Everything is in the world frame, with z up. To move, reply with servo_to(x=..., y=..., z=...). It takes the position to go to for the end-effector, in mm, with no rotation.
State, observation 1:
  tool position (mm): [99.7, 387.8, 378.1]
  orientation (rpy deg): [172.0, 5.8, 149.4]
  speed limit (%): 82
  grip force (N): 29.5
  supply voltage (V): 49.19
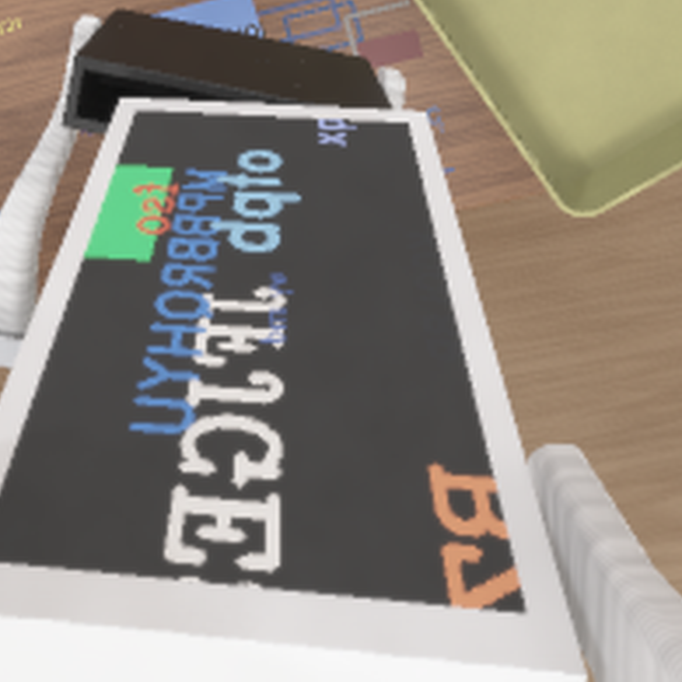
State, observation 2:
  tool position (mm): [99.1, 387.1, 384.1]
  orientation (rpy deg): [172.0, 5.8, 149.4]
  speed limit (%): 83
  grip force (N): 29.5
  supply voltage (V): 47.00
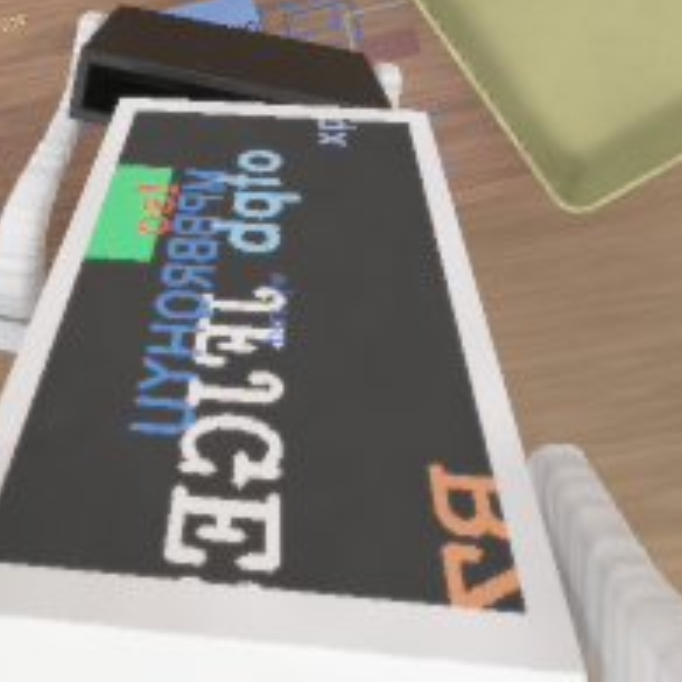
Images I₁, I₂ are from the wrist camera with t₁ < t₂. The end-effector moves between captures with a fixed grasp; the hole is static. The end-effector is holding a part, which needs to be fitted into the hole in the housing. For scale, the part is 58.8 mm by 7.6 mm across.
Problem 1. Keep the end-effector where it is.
servo_to(x=99.1, y=387.1, z=384.1)
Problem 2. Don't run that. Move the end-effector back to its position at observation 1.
servo_to(x=99.7, y=387.8, z=378.1)
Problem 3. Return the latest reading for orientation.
[172.0, 5.8, 149.4]
